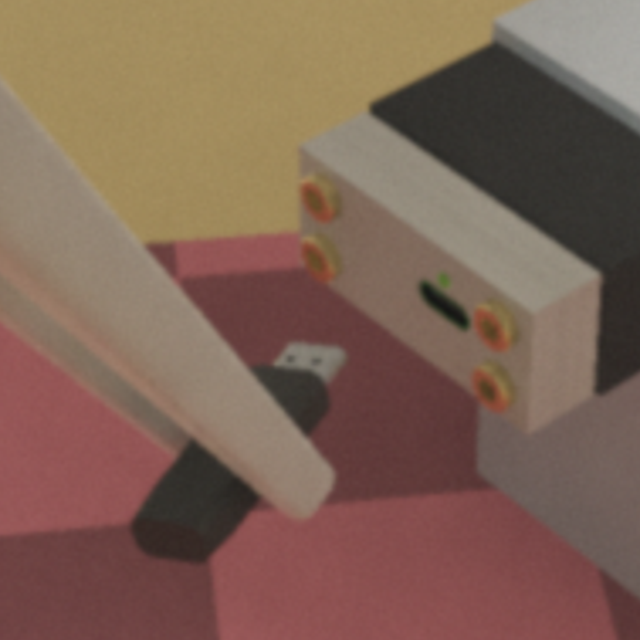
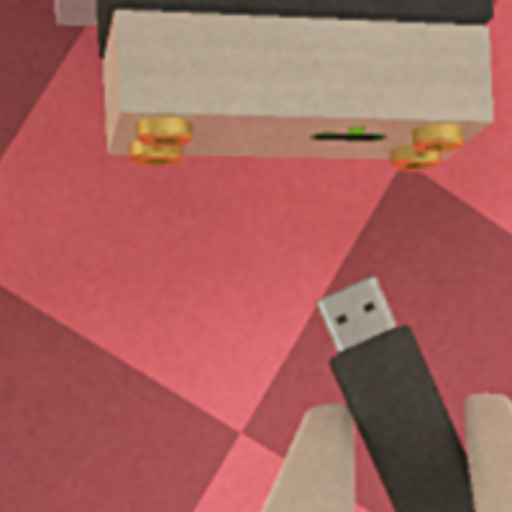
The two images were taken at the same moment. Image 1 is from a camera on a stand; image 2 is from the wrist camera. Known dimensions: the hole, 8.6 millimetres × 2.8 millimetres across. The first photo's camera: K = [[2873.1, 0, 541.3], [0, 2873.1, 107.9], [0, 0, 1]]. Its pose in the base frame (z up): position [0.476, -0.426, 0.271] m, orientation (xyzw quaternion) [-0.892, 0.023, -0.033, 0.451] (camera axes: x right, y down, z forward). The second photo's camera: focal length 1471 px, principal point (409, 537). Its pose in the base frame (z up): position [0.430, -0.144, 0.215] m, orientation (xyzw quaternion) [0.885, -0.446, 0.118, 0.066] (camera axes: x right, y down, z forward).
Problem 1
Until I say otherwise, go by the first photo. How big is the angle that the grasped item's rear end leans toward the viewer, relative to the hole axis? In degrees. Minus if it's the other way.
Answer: 15
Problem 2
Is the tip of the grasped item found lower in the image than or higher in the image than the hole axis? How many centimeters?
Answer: higher, 0.26 cm
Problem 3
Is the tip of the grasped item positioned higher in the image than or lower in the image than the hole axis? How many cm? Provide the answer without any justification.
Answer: higher, 0.26 cm
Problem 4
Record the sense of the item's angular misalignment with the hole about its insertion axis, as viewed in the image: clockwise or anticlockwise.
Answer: anticlockwise
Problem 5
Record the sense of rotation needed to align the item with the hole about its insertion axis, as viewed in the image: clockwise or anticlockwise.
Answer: clockwise
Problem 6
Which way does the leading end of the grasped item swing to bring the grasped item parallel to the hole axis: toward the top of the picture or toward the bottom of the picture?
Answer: down
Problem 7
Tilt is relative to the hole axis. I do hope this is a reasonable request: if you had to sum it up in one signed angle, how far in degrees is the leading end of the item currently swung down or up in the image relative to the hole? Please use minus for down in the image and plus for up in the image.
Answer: +17°
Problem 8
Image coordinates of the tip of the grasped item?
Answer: (318, 352)
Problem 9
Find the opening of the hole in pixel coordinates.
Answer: (444, 305)
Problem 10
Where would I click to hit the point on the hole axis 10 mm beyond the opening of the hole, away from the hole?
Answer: (384, 339)
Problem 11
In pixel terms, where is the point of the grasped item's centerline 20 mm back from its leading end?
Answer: (238, 453)
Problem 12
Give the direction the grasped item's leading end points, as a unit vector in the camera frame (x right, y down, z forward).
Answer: [0.41, -0.53, 0.74]
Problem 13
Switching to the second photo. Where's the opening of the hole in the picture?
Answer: (348, 136)
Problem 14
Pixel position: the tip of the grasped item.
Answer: (344, 288)
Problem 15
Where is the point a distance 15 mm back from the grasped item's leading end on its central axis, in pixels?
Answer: (394, 400)
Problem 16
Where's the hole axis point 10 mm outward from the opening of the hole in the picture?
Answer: (352, 218)
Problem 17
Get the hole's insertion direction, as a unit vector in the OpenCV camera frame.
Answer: [-0.05, -1.00, -0.03]
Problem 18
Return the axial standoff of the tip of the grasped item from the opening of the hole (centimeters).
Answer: 1.90 cm
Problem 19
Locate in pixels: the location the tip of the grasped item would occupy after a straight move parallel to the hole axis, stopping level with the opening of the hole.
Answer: (337, 132)
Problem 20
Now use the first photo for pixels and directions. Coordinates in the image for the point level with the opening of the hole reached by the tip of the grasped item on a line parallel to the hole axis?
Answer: (434, 287)
